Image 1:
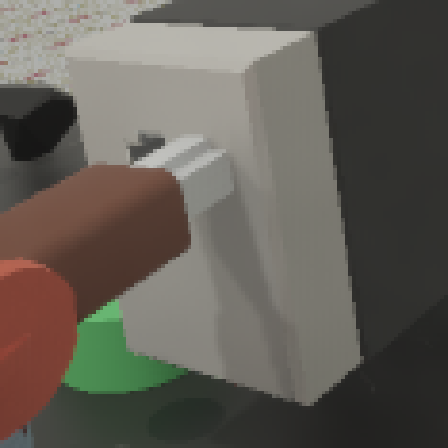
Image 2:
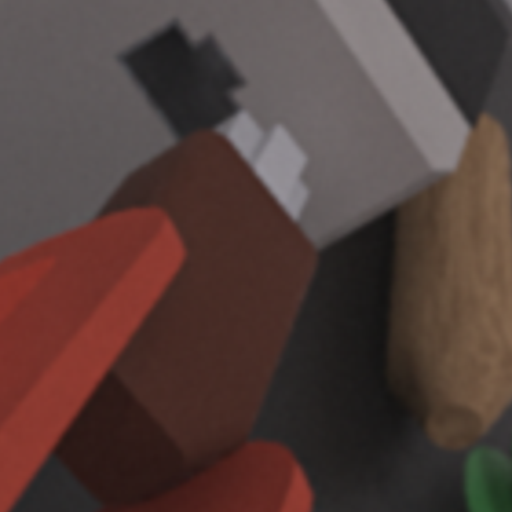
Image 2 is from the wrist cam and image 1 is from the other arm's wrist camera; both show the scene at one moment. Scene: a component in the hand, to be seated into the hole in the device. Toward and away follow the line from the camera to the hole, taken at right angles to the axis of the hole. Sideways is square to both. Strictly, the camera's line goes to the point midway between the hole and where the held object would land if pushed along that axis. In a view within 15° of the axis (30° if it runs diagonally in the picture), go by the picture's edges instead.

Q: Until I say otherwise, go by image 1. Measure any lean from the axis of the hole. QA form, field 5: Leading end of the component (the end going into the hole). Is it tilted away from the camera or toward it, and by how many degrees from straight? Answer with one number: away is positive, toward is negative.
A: 3°

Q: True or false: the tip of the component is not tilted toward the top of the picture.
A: False

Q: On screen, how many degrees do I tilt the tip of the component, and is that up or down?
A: 2°, down

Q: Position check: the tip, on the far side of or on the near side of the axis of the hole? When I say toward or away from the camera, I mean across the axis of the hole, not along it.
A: near side

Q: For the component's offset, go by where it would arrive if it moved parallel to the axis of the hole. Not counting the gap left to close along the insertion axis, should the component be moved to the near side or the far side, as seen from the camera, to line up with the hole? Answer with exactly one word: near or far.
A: far
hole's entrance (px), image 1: (158, 168)
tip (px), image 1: (203, 168)
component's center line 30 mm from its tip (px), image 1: (72, 247)
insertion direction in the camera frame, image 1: [0.61, -0.35, 0.71]
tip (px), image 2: (253, 165)
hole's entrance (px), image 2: (182, 87)
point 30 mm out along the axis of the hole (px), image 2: (79, 182)
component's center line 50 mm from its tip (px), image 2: (113, 413)
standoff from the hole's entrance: 0.7 mm
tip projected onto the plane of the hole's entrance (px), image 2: (255, 163)
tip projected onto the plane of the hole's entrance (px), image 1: (206, 166)

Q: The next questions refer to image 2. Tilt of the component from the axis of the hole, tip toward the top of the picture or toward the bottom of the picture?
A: up

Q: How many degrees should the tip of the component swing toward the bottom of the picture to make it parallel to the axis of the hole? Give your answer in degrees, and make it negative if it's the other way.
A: +3
